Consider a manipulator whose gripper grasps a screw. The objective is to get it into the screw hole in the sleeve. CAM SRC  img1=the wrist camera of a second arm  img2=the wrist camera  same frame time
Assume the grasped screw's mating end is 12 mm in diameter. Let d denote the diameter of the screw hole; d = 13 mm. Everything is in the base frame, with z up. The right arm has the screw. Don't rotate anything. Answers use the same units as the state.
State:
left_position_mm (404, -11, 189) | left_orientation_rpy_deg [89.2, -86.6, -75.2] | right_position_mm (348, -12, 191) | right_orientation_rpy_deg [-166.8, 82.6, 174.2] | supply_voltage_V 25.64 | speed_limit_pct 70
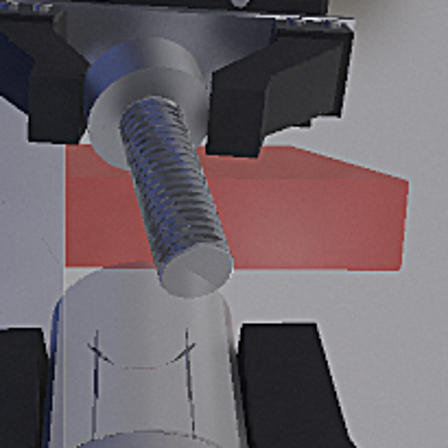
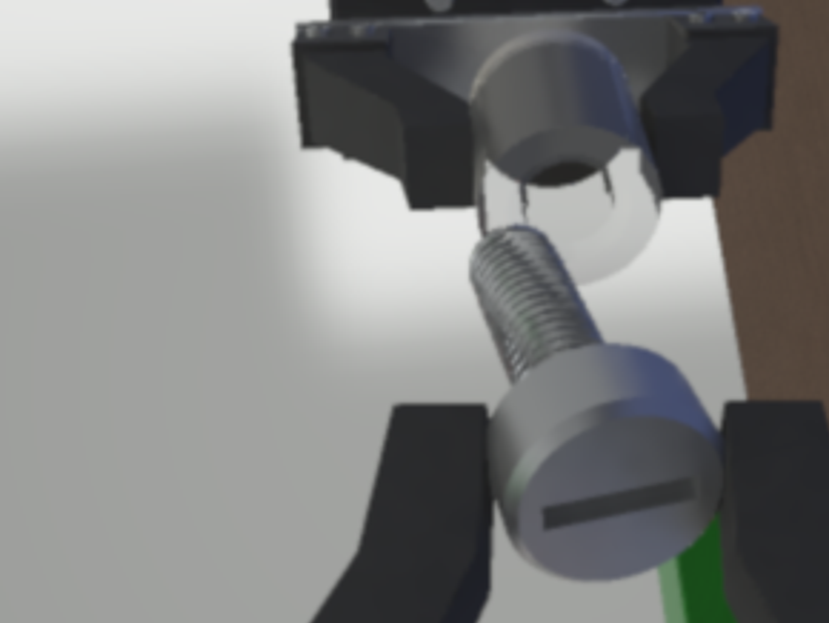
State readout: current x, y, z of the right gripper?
(348, -12, 191)
